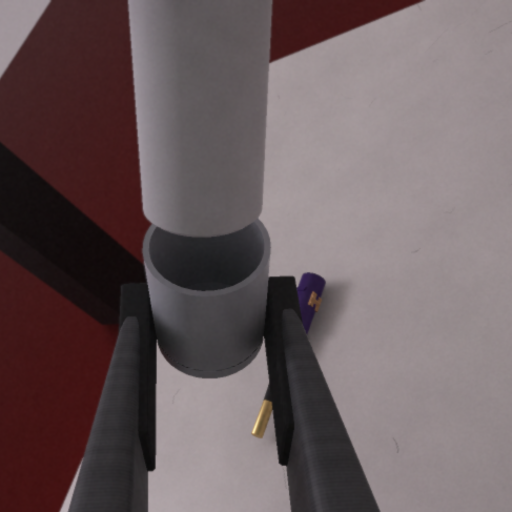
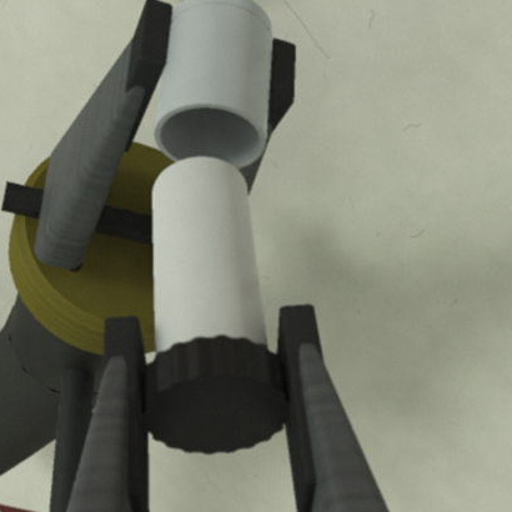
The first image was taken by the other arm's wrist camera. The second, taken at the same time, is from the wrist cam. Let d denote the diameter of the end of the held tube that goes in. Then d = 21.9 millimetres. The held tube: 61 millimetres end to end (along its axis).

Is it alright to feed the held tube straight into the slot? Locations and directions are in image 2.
Not yet. Swing the held tube's back end 6.7° left and 17.3° to the far side, pivoting on its tip. Shift the held tube 1.2 mm right and 2.5 mm to the near side. Then guide it straight in.
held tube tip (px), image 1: [202, 211]
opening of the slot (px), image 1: [206, 245]
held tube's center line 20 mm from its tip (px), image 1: [201, 103]
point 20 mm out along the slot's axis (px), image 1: [203, 170]
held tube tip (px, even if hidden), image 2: [199, 192]
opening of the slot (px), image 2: [210, 140]
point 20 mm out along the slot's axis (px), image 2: [202, 214]
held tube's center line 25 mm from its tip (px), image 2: [205, 271]
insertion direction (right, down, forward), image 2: [0.08, -0.93, 0.35]
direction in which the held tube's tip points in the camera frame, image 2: [-0.05, -0.80, 0.60]
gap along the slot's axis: 12.7 mm
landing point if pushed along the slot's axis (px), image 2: [204, 145]
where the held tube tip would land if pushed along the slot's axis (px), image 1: [204, 255]
